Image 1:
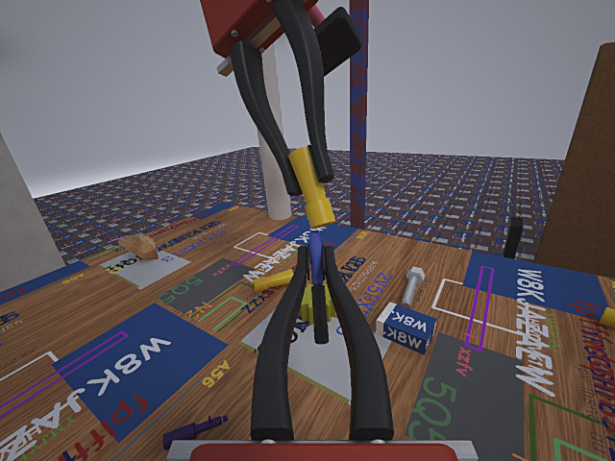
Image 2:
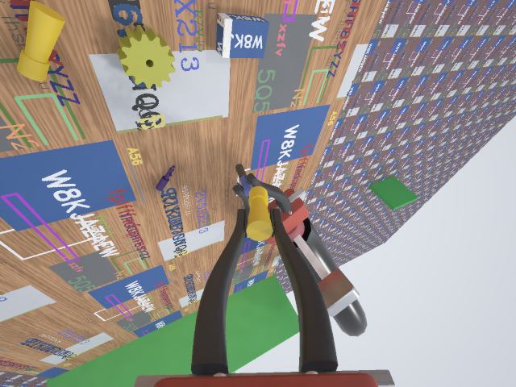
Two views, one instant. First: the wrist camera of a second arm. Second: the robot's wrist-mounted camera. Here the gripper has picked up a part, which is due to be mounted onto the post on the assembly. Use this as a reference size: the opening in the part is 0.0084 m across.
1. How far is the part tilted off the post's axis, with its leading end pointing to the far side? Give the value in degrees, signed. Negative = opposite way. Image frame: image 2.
-3

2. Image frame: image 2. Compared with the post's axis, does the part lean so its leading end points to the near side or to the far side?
Near side

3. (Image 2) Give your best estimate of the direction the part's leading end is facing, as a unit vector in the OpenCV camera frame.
[-0.02, -0.53, 0.85]

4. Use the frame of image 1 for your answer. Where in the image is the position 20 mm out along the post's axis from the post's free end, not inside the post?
(312, 201)

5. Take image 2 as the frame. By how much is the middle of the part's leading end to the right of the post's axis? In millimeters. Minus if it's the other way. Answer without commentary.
7.3

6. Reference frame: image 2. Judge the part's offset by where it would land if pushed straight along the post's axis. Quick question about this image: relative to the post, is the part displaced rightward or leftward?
It's displaced rightward.

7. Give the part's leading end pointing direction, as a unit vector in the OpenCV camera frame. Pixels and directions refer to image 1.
[0.27, 0.96, -0.10]

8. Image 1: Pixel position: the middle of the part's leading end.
(323, 225)

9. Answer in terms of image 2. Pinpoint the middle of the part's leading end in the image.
(258, 194)

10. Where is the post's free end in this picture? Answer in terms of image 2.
(249, 193)

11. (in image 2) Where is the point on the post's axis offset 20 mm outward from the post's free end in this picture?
(253, 203)

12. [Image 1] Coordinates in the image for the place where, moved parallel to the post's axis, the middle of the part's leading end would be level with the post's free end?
(323, 229)

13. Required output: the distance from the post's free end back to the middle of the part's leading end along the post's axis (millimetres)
2.8 mm

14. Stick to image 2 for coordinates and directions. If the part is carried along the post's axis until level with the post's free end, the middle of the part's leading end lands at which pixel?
(257, 192)

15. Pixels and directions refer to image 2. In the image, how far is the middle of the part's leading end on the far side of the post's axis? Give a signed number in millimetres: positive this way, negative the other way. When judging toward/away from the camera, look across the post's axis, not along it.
2.8

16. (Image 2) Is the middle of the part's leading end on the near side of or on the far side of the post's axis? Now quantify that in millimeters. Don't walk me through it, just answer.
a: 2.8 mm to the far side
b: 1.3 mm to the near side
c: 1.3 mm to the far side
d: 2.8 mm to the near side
a

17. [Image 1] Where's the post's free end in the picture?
(314, 230)

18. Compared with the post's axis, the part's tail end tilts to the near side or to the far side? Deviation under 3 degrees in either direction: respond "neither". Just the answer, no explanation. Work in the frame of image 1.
neither
